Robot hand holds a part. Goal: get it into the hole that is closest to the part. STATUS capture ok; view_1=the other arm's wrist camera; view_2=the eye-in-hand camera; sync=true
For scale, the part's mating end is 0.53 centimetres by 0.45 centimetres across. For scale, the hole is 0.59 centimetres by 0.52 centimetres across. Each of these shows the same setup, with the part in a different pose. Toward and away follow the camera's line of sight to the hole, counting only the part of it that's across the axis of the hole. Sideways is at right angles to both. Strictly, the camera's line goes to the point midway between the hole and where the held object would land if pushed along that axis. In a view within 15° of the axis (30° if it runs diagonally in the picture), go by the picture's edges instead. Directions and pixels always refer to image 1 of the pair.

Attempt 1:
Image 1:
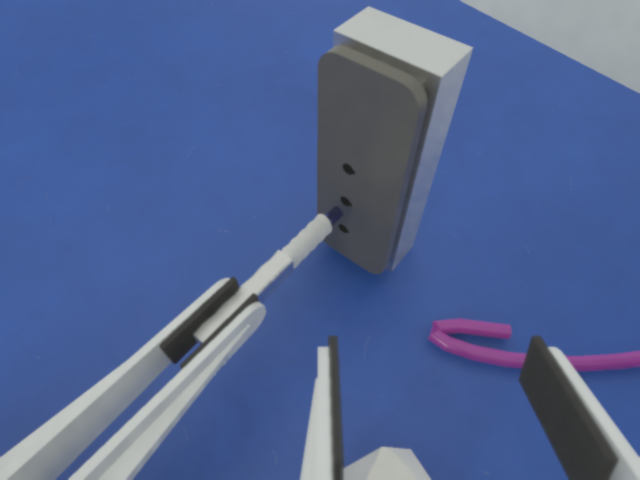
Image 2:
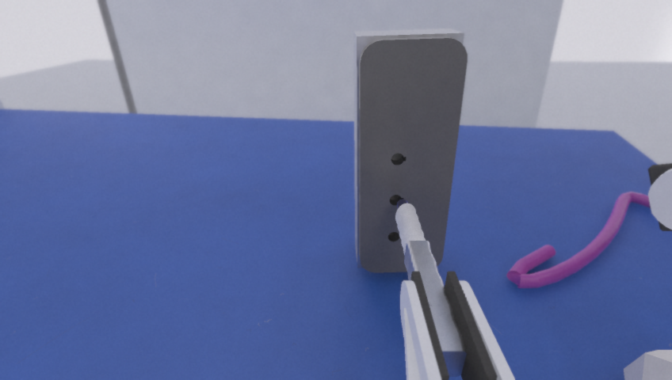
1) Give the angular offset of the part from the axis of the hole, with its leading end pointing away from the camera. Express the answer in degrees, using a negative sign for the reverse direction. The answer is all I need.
-2
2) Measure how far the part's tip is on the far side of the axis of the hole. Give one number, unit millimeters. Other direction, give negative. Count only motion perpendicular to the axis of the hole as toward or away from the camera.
-2.6
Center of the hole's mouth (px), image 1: [345, 201]
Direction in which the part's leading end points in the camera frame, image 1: [0.64, -0.64, 0.43]

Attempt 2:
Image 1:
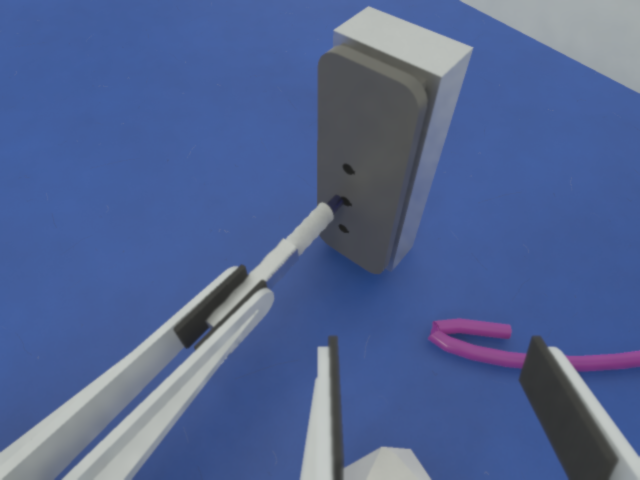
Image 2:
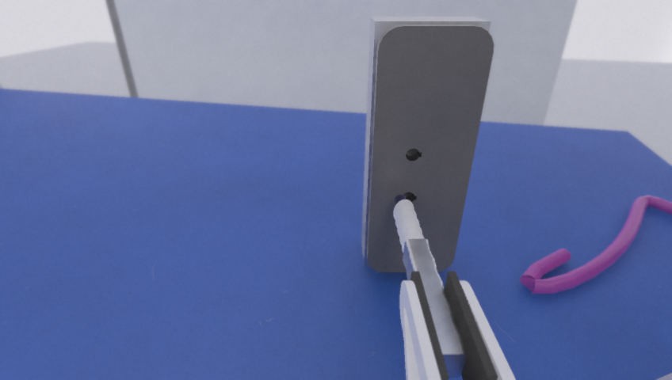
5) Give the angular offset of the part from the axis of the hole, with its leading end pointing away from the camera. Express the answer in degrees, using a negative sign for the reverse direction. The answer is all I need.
-2
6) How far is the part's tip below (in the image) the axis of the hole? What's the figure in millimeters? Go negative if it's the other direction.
-2.7
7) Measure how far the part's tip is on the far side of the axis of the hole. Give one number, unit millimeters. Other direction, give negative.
1.9
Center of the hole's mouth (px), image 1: [345, 201]
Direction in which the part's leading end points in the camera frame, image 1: [0.61, -0.67, 0.42]

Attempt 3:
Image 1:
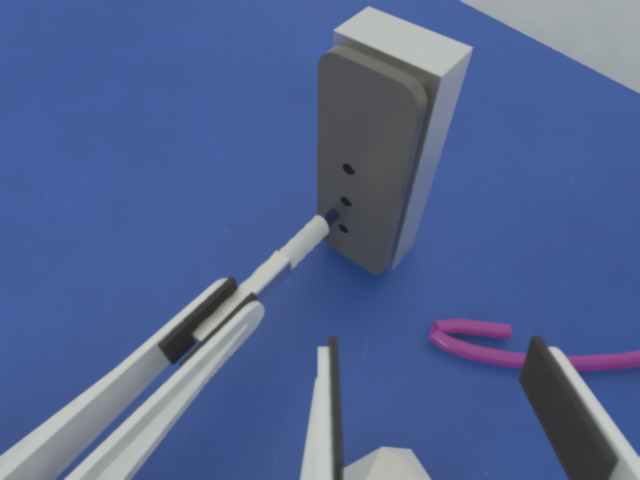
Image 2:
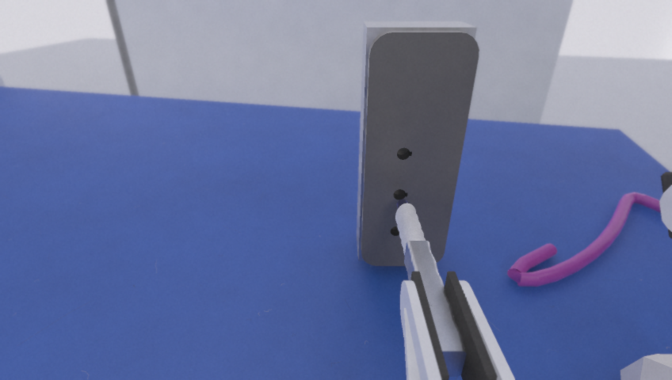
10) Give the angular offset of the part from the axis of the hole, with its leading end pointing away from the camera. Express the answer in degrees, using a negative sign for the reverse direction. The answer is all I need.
0
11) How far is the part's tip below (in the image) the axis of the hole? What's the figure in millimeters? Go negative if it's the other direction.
0.0
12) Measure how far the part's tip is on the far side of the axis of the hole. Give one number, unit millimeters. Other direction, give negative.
0.0
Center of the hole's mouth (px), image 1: [345, 201]
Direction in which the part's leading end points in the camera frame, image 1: [0.62, -0.63, 0.46]

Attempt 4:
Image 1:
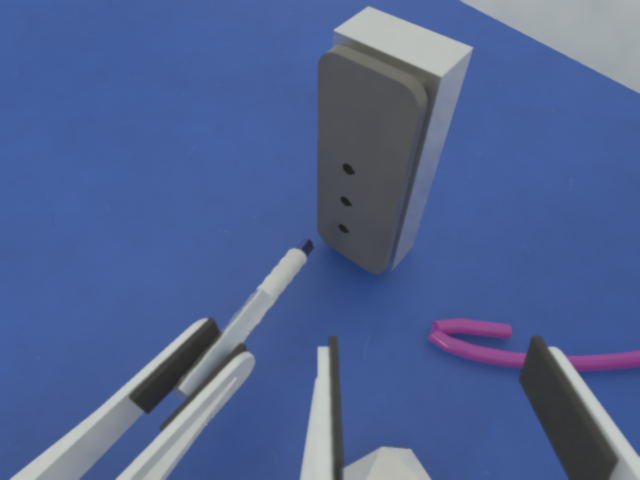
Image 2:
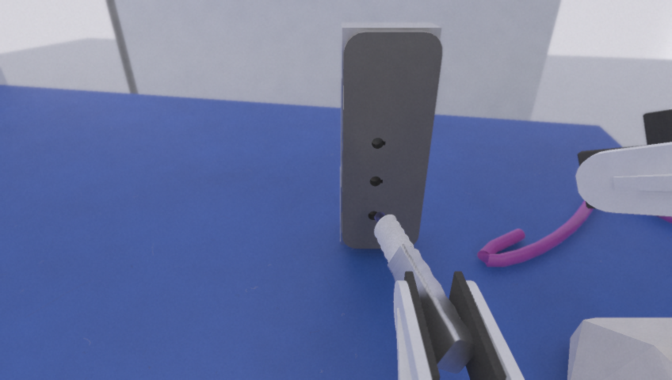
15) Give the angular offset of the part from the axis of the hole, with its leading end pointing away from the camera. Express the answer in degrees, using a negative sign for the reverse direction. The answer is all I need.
9
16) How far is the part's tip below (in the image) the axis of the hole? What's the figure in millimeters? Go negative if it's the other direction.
1.3
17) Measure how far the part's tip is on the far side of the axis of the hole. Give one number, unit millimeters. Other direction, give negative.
3.4
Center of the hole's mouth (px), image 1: [345, 201]
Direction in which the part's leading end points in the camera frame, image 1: [0.50, -0.63, 0.59]
